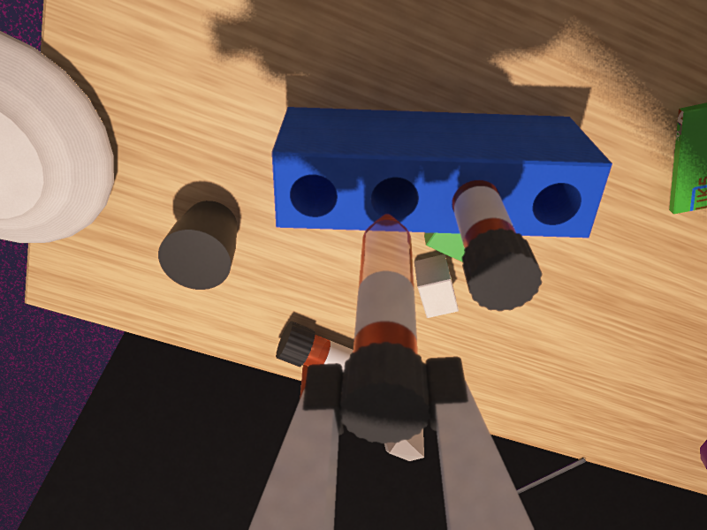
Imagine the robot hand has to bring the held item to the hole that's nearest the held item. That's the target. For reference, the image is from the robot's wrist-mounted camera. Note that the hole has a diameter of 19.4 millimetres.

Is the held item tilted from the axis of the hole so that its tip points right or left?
right

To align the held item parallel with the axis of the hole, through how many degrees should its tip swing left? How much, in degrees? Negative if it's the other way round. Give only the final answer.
2

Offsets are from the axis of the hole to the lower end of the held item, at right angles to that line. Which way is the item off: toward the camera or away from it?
Away from the camera, 7 mm.
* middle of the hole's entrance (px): [394, 199]
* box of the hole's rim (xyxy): [371, 177, 418, 219]
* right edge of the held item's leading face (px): [392, 218]
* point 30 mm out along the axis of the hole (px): [398, 237]
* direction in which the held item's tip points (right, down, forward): [0.06, -0.57, 0.82]
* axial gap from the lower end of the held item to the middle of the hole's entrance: 3 mm
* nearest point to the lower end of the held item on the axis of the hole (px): [395, 202]
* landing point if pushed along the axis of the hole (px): [386, 215]
